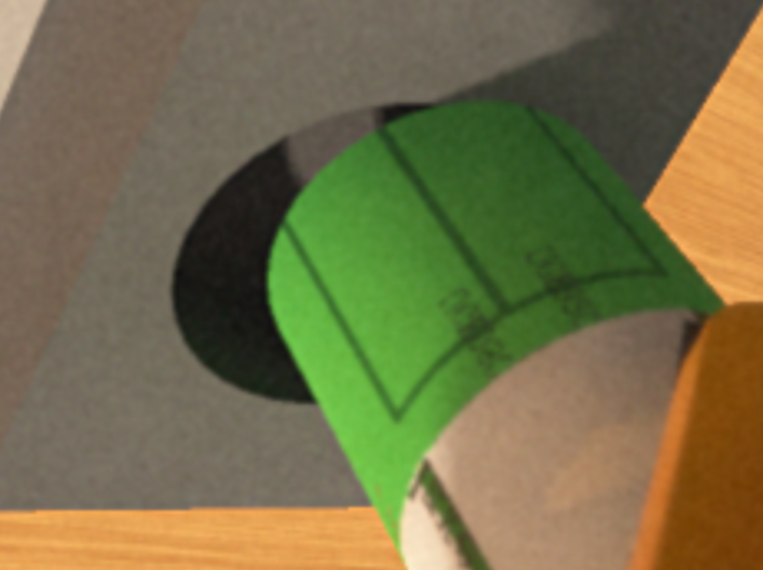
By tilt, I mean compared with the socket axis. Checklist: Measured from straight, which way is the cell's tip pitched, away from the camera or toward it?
The tip is pitched 2° away from the camera.
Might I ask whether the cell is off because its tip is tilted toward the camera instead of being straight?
No
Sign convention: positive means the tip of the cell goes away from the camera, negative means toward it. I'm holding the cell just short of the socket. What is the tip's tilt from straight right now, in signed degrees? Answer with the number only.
2
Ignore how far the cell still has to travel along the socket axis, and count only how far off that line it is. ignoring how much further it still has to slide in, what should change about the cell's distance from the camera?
make it closer
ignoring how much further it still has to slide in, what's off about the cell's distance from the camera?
it's too far
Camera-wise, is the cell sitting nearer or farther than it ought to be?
farther
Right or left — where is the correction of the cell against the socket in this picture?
Left
